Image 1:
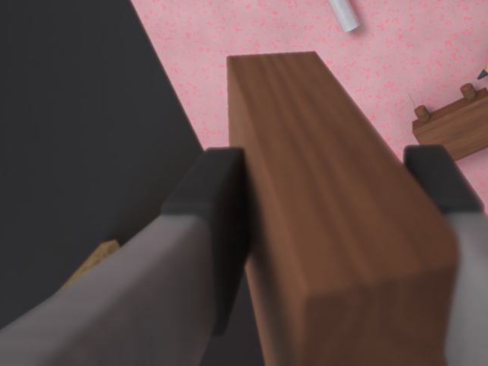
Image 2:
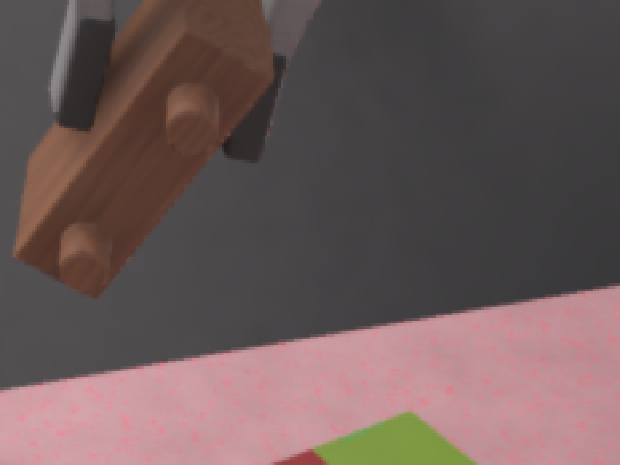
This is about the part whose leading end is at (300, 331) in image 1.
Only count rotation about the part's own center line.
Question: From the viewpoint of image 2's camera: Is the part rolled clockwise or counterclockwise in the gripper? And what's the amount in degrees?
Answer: Clockwise, 18 deg

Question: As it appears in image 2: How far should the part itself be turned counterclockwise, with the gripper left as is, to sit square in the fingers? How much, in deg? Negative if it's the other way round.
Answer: 18

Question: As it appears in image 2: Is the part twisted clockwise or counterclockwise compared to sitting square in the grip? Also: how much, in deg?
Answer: Clockwise, 18 deg
